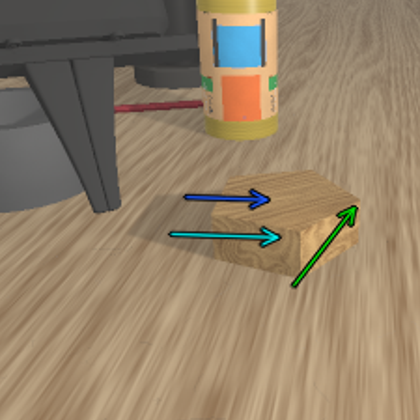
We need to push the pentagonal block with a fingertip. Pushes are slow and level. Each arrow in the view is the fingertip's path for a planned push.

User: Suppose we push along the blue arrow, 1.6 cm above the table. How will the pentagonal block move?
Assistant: It slides, and turns clockwise by about 20° (seen from above).
